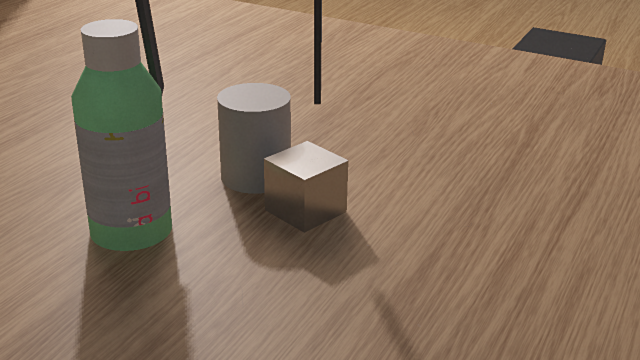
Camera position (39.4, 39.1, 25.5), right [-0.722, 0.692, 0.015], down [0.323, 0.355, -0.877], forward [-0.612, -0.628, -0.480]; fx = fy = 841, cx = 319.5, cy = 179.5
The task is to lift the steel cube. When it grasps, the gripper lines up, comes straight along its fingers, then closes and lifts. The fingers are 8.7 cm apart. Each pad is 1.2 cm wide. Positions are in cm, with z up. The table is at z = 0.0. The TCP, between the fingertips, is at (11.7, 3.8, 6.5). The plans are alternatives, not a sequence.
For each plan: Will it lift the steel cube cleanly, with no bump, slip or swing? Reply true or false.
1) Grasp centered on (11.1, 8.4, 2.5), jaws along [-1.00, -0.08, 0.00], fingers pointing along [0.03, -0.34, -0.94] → true
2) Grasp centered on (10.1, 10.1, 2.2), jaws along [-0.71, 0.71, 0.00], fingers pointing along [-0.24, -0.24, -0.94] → false
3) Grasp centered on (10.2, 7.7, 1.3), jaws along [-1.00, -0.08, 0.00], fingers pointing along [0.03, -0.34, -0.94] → true
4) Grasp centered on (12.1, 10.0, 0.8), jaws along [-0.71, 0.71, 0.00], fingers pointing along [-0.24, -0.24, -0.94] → false
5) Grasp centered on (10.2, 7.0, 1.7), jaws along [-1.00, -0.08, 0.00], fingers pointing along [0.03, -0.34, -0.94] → true
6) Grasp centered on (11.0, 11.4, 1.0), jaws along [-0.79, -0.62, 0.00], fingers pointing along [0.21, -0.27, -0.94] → false
